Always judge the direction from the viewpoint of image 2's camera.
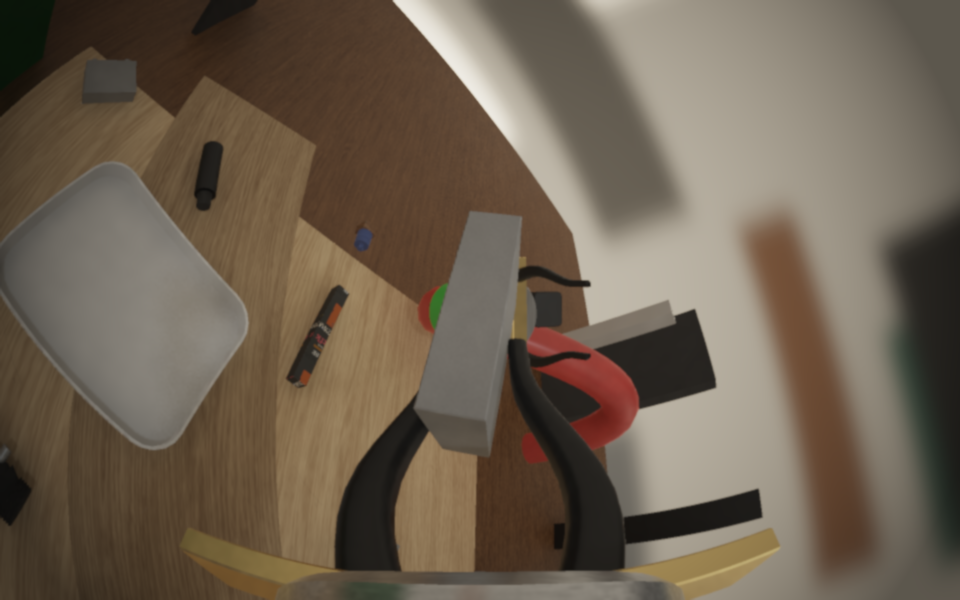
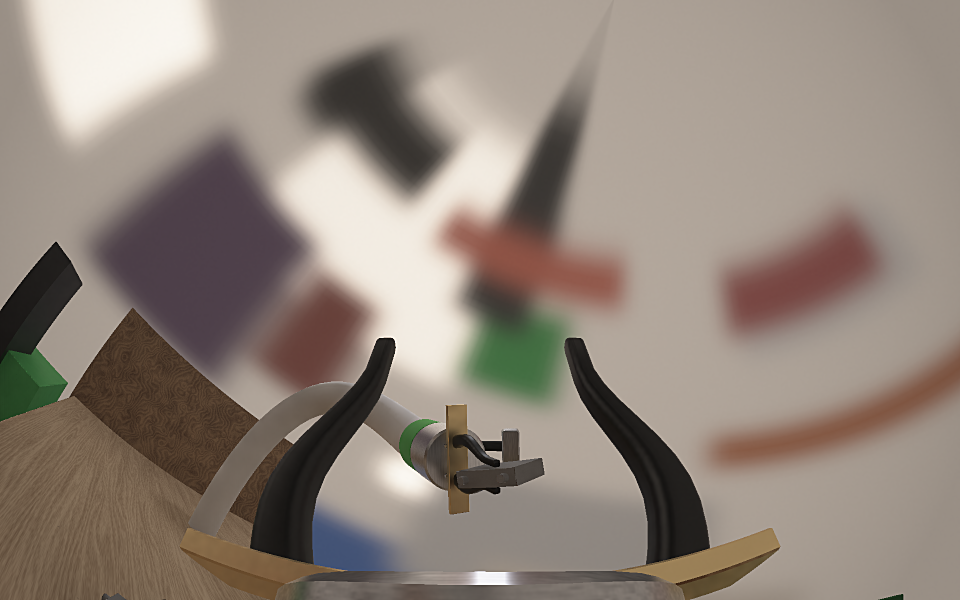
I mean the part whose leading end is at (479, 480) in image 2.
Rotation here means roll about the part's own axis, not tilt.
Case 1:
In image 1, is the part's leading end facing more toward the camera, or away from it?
away

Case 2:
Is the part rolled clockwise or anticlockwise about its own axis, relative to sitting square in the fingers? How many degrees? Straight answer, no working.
11° anticlockwise

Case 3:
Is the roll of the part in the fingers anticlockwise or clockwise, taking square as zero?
anticlockwise
